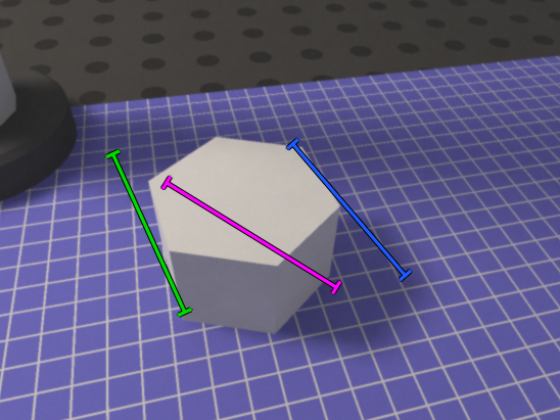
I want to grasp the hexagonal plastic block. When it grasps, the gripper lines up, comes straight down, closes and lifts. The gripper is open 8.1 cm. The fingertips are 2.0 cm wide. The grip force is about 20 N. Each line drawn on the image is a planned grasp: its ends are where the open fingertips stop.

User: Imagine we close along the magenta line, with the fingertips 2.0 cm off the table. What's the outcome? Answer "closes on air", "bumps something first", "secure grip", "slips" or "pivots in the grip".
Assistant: secure grip
